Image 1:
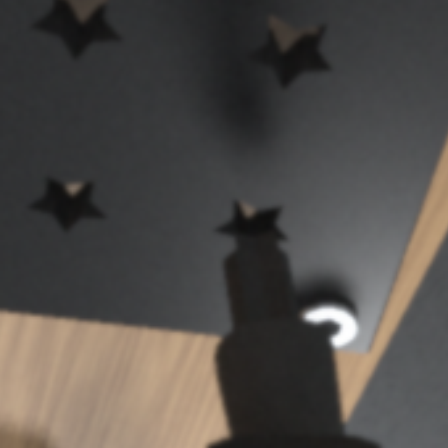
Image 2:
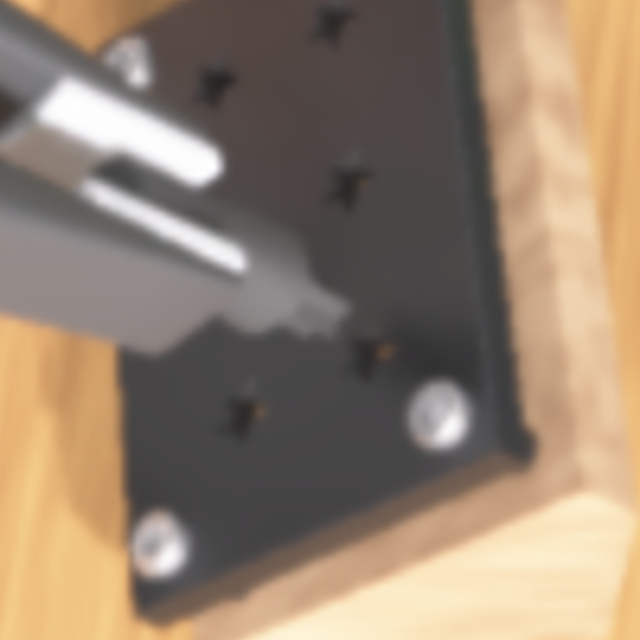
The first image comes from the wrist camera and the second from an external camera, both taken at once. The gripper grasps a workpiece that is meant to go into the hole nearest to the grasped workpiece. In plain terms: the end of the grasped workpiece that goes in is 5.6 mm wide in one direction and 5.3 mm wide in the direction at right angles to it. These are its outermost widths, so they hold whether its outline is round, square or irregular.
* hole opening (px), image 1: (253, 226)
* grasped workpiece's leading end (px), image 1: (254, 249)
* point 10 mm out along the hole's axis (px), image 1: (251, 312)
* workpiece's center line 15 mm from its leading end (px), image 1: (281, 400)
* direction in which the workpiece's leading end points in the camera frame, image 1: [-0.15, -0.80, 0.58]
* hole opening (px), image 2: (364, 352)
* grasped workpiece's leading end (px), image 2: (325, 313)
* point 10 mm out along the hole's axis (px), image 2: (295, 320)
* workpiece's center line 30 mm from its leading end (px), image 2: (149, 211)
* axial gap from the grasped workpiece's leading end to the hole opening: 5.1 mm
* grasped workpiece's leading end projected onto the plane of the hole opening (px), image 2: (361, 329)
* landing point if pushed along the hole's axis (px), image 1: (255, 206)
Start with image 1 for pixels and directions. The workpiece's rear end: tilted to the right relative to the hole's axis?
yes
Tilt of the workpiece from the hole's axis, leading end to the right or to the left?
left
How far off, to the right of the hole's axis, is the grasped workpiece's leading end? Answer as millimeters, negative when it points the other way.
0.2
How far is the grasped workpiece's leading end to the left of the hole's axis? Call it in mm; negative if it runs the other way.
-0.2
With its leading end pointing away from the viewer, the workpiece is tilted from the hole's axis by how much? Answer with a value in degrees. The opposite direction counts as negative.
-5
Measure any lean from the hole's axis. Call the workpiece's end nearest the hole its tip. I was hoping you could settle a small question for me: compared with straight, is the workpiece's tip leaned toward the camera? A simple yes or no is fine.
Yes
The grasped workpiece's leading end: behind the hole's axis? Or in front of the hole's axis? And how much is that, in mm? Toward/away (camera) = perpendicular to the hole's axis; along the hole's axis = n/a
in front, 2.4 mm
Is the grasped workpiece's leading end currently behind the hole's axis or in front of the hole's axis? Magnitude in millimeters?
in front, 2.4 mm
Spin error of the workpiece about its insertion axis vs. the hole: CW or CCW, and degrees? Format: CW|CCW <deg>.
CCW 10
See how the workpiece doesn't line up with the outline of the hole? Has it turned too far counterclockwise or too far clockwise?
counterclockwise
